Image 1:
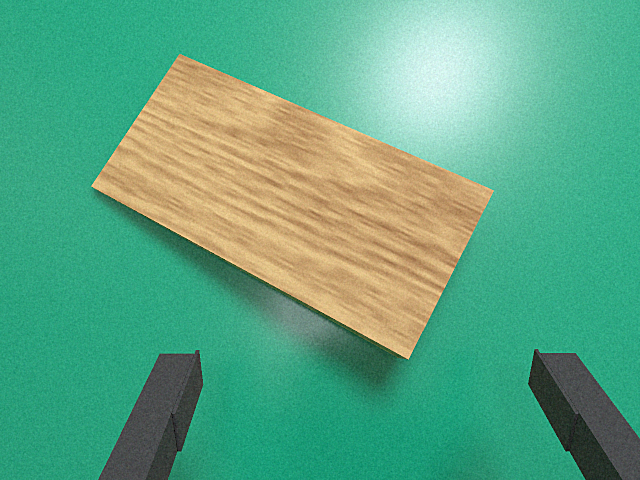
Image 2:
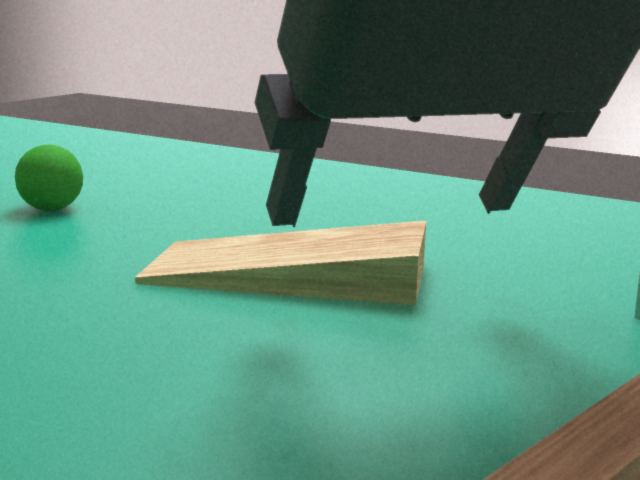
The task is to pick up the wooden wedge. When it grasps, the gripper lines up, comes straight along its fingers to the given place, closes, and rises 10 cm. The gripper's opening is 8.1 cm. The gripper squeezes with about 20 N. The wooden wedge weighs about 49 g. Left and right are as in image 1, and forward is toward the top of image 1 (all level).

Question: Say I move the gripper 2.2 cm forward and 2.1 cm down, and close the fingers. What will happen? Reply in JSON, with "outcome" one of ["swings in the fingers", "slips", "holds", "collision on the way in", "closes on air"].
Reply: {"outcome": "slips"}

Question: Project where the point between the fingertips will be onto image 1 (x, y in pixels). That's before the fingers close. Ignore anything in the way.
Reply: (358, 286)

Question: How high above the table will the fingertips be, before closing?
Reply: 1.9 cm

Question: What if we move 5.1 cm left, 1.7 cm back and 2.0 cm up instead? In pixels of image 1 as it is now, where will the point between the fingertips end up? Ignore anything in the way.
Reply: (125, 457)

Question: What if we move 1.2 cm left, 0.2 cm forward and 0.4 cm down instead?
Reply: (315, 356)

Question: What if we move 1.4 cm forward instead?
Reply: (364, 310)

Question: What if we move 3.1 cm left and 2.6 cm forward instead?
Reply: (244, 262)
